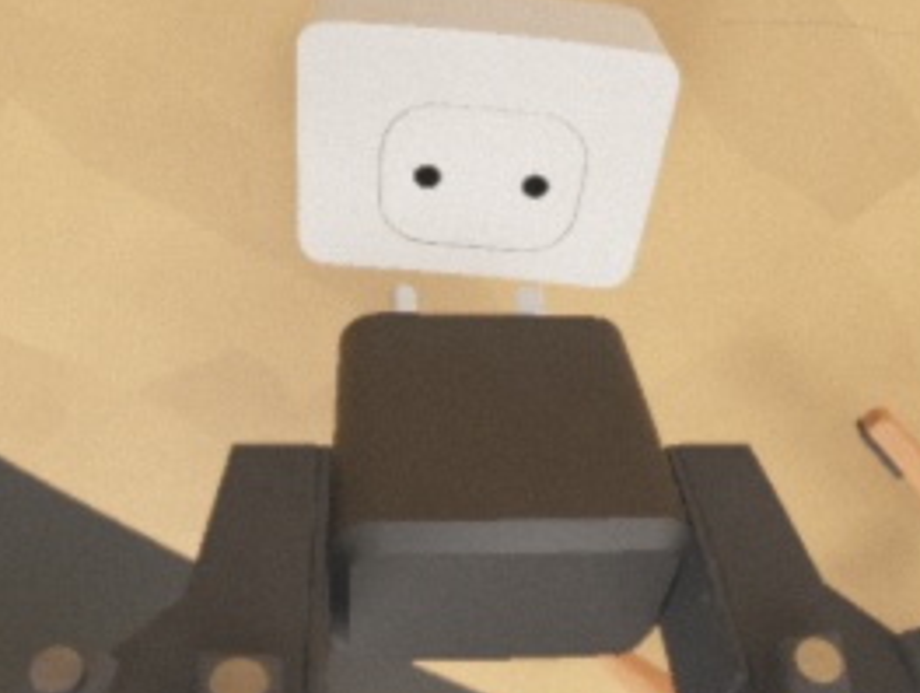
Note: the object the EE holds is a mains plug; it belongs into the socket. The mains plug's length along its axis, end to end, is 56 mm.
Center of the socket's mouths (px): (481, 181)
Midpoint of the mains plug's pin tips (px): (464, 295)
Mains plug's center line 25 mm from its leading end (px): (482, 408)
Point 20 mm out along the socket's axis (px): (484, 247)
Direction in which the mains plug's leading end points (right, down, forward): [0.01, -0.64, 0.77]
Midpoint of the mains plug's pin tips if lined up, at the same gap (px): (486, 285)
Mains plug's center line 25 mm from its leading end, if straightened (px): (464, 419)
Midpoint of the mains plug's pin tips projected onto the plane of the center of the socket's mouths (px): (463, 191)
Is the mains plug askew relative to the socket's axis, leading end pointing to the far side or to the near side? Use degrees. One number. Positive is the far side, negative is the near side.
4.2
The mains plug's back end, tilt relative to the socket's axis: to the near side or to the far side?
Near side
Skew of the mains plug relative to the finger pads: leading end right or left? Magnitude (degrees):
0.0 deg
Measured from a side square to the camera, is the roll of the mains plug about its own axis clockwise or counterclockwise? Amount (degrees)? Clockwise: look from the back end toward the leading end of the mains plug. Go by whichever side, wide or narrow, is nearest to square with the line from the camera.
11.9 deg clockwise
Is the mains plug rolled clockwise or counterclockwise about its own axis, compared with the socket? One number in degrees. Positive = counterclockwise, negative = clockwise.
1.7
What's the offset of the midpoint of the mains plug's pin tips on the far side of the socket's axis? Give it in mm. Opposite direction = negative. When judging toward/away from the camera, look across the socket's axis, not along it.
2.0
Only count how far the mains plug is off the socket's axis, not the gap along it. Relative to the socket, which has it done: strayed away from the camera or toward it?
away
